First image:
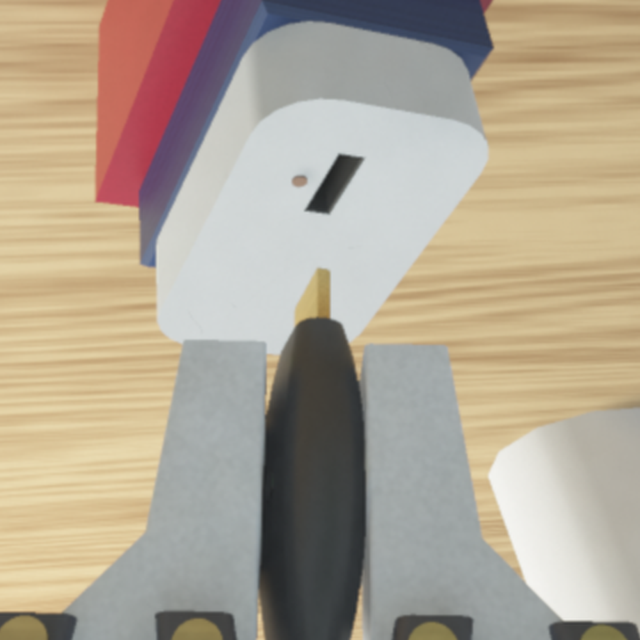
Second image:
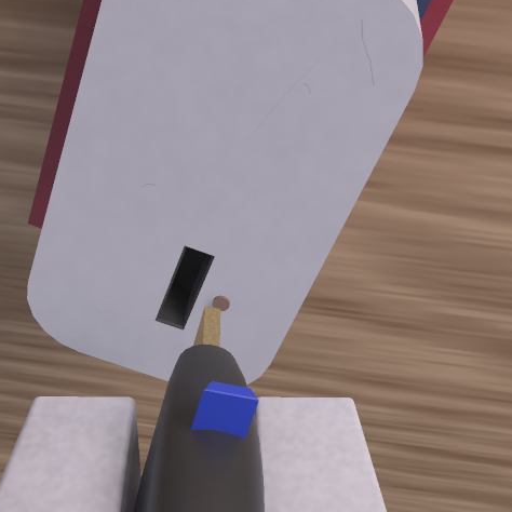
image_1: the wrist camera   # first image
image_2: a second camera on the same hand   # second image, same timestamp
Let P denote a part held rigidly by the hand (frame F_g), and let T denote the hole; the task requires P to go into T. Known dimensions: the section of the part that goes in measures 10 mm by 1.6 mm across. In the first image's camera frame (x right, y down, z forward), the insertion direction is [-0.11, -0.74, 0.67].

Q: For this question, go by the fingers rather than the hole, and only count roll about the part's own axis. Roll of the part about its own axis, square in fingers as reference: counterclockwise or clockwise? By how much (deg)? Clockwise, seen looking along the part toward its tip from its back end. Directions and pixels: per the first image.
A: 14 deg clockwise
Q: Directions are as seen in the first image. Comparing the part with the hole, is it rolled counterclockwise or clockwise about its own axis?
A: Counterclockwise
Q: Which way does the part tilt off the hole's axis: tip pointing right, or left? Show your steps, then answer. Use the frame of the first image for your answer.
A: Tip at (312, 288)
30 mm back along its center line: (309, 547)
If it were straight, that would be at (343, 542)
The difference has a component of 34.4 px left
At about 9.9 px/mm, that's 34.4 / 9.9 = 3.5 mm
Its back end leans asin(3.5 / 30) = 7° that way, so its tip points right
Final answer: Right
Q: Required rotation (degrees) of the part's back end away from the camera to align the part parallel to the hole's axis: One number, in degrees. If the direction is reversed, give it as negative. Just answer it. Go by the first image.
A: -1
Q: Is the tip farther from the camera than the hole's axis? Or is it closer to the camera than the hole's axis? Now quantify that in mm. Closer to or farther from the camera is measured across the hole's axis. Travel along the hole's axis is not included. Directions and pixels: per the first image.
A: 2.8 mm farther
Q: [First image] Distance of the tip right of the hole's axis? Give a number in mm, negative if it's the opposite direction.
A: -4.3
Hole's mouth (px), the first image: (334, 185)
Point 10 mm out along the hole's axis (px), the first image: (344, 252)
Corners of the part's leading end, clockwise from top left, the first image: (317, 267), (329, 269), (307, 308), (295, 307)
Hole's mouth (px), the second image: (183, 289)
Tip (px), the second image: (201, 343)
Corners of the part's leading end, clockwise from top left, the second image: (204, 305), (219, 308), (198, 378), (184, 375)
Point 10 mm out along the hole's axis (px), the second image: (168, 347)
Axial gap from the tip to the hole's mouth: 12.6 mm
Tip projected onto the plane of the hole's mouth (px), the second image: (217, 268)
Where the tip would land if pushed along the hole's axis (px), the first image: (301, 203)
